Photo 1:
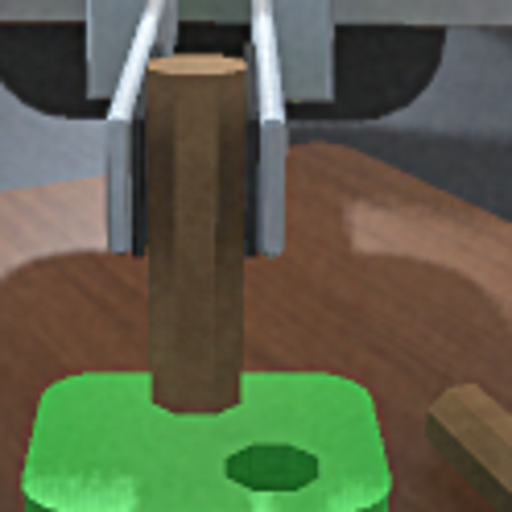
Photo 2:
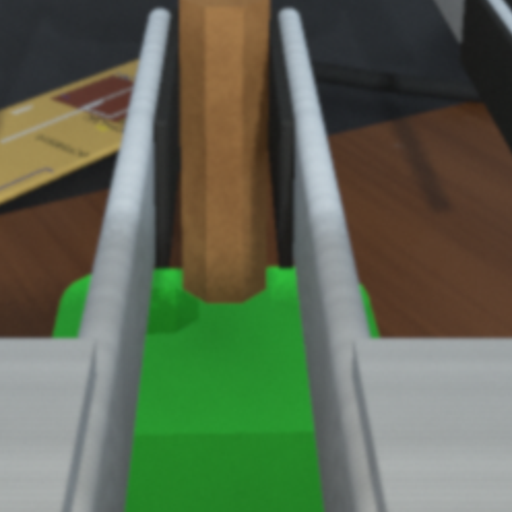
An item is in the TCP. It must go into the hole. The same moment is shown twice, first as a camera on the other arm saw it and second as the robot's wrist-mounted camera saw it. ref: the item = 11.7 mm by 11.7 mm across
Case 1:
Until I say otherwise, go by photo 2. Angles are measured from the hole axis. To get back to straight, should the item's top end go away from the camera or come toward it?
Away
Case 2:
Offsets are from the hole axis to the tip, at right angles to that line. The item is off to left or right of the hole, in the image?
Right
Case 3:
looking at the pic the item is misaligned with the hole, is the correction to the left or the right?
to the left
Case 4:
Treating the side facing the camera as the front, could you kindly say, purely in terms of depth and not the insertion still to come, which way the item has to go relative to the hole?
Toward the back
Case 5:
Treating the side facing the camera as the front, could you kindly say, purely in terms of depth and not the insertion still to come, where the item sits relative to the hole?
In front of it
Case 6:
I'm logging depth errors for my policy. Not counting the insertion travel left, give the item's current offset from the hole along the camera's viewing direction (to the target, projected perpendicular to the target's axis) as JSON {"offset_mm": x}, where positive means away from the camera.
{"offset_mm": -5.1}
